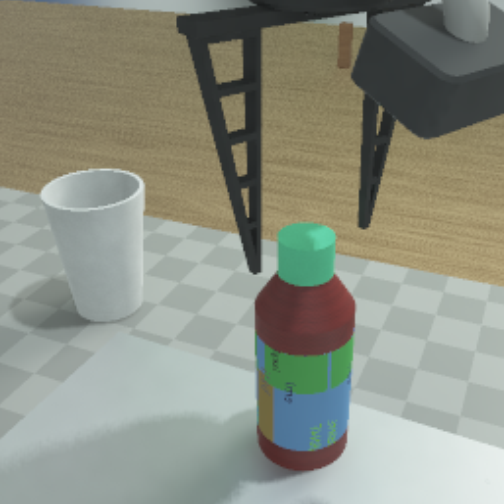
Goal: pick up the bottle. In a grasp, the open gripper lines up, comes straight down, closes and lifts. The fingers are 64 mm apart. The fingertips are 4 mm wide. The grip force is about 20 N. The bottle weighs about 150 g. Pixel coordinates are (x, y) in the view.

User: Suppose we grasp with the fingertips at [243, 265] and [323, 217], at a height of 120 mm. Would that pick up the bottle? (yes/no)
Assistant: no
